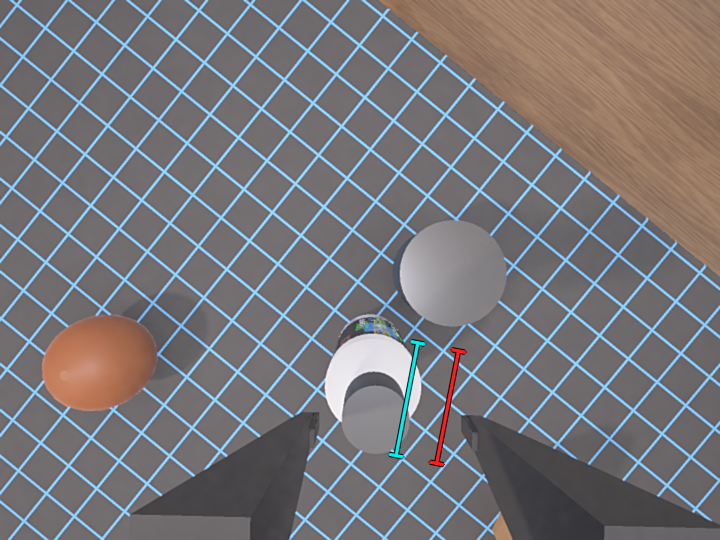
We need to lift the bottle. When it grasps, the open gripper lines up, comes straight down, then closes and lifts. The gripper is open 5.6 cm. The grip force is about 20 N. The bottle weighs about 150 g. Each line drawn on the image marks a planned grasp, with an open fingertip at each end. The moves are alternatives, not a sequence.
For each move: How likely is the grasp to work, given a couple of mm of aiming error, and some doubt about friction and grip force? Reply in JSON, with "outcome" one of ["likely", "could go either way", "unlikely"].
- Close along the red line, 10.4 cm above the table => {"outcome": "unlikely"}
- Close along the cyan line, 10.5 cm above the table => {"outcome": "unlikely"}
